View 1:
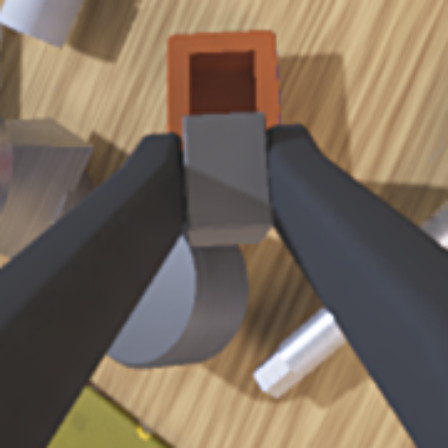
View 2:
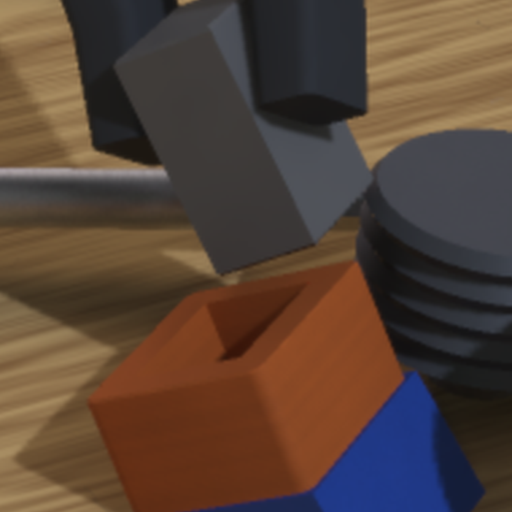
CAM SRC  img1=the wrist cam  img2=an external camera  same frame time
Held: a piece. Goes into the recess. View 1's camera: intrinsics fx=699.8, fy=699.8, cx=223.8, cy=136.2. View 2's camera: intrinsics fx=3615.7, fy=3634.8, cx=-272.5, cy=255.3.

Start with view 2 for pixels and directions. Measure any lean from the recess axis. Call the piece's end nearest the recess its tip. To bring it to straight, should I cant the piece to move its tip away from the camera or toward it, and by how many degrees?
Tip away from the camera, 3°

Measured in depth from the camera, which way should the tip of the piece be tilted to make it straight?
Away from the camera

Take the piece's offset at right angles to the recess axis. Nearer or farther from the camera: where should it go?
nearer

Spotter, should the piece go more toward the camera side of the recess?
Yes

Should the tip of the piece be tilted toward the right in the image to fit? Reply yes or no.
no

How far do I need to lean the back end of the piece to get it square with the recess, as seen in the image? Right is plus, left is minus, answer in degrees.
4°

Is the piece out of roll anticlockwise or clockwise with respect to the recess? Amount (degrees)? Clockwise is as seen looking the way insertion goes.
anticlockwise, 2 degrees

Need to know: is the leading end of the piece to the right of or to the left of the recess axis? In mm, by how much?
right, 15.6 mm

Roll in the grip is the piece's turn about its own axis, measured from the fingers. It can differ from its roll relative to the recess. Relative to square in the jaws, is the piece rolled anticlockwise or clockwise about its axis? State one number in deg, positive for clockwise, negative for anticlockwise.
0
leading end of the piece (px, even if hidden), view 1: [222, 197]
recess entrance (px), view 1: [222, 94]
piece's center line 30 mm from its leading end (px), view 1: [226, 175]
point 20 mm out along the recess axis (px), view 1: [217, 69]
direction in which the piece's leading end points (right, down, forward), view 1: [-0.03, 0.24, 0.97]
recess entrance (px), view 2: [222, 329]
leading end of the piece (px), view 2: [297, 230]
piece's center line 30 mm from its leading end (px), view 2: [210, 51]
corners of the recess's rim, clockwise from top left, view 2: [205, 303], [310, 281], [240, 357], [133, 378]
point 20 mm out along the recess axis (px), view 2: [171, 205]
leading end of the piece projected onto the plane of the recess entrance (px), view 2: [304, 246]
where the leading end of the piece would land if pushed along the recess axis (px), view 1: [222, 199]
